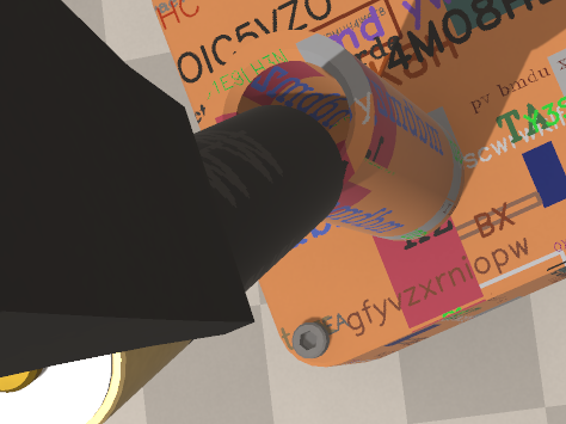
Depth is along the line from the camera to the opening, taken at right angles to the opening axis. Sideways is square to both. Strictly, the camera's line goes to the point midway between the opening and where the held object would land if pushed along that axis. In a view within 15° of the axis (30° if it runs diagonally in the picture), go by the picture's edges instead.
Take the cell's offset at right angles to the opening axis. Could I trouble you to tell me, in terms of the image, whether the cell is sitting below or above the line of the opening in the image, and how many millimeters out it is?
Below, 6 mm

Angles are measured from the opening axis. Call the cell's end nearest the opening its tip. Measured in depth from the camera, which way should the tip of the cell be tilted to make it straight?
Toward the camera

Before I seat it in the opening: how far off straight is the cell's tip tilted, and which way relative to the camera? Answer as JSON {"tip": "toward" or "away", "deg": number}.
{"tip": "away", "deg": 13}

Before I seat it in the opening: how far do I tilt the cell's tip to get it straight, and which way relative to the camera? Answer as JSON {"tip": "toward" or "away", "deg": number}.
{"tip": "toward", "deg": 13}

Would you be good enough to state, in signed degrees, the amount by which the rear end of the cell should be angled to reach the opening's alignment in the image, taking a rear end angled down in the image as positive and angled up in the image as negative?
-18°

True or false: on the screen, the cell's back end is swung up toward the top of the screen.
False

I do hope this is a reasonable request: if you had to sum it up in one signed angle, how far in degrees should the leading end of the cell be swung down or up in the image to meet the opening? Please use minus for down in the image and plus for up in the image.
-18°

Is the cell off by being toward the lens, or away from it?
Toward the lens, 6 mm.
